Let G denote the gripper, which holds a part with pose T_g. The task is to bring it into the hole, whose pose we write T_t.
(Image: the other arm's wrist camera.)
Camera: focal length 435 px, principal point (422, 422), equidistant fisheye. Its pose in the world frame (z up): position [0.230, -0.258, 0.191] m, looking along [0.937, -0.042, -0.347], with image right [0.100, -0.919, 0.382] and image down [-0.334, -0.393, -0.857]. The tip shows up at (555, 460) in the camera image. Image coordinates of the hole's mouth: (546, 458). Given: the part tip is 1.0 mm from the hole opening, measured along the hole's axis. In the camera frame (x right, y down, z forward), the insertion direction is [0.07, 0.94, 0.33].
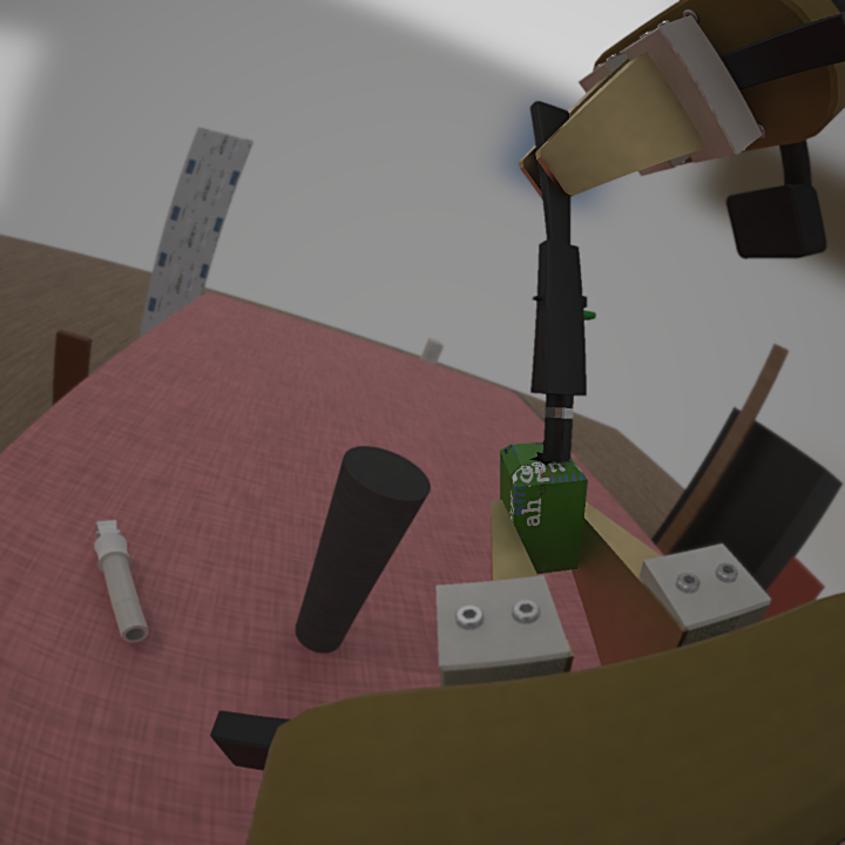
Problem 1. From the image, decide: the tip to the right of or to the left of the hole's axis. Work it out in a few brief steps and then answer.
Tip at (555, 460), hole at (546, 458)
Gap along the axis ≈ 1.0 mm
Pushed straight in, it lands at (555, 465)
Its miss has a component of 8.8 px to the right
Scale that way ≈ 4.41 px/mm
Offset = 8.8 / 4.41 = 2.0 mm
Answer: Right
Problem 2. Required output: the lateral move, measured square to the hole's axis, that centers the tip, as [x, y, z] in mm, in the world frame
[3.9, 1.2, -0.6]
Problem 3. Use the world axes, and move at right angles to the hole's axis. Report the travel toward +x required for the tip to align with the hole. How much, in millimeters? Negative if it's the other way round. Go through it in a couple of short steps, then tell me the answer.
Move to the right ≈ -2.0 mm, along [-0.19, -0.88, 0.44]
Move away from the viewer ≈ 3.6 mm, along [0.98, -0.17, 0.09]
x: -2.0 × -0.19 + 3.6 × 0.98 = 3.9 mm
Answer: 3.9
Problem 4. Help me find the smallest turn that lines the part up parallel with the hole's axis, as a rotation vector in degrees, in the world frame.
[-5, -16, 8]
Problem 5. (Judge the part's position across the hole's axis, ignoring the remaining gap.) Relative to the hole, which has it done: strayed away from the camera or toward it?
toward
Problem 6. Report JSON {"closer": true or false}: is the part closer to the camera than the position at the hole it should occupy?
{"closer": true}
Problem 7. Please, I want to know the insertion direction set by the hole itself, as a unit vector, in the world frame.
[0.00, -0.45, -0.89]
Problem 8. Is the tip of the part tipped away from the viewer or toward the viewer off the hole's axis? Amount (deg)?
18 degrees toward
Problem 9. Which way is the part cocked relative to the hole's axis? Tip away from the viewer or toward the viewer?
Toward
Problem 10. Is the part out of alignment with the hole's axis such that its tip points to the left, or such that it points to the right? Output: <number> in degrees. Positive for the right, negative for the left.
-1
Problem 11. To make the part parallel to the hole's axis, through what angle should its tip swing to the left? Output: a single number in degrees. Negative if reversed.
-1
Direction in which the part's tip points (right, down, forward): [-0.04, 1.00, 0.03]
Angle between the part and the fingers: 48 degrees
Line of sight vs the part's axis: 84 degrees
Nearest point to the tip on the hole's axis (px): (546, 454)
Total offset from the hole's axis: 4.1 mm
